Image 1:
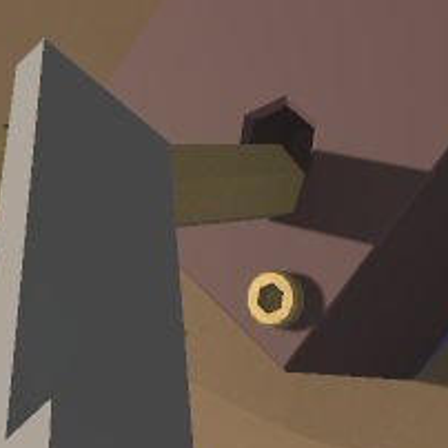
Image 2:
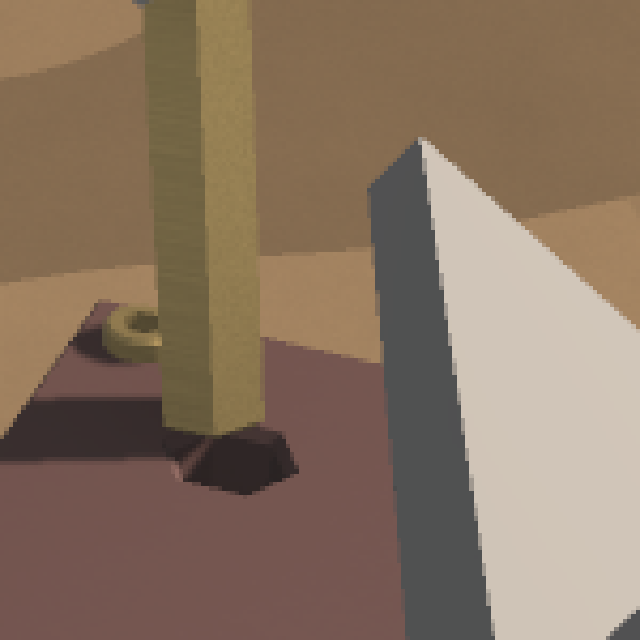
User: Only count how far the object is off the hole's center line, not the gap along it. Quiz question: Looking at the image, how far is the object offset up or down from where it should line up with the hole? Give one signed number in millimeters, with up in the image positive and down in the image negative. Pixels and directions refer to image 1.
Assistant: -4.3 mm

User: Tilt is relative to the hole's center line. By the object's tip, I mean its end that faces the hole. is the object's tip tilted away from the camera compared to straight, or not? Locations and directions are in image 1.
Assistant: yes

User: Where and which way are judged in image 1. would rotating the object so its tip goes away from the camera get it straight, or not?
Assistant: no

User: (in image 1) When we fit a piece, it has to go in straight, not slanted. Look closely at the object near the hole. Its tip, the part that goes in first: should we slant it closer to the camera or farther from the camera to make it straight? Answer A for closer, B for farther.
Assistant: A

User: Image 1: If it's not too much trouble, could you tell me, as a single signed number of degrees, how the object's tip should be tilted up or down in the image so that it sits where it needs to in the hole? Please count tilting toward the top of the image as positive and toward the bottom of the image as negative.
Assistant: -7°

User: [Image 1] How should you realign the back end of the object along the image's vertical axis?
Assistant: Tilt it up

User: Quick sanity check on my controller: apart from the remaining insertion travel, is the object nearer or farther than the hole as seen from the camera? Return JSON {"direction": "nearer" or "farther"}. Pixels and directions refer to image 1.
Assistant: {"direction": "nearer"}

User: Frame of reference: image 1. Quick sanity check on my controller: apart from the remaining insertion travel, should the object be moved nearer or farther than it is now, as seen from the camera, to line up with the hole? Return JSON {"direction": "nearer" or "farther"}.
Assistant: {"direction": "farther"}

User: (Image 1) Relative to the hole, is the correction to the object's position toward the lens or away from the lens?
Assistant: Away from the lens

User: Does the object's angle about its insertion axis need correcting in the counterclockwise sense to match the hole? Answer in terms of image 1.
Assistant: Yes.

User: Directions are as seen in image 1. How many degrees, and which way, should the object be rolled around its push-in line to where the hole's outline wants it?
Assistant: 11° counterclockwise.

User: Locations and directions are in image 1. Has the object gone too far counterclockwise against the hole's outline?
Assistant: No
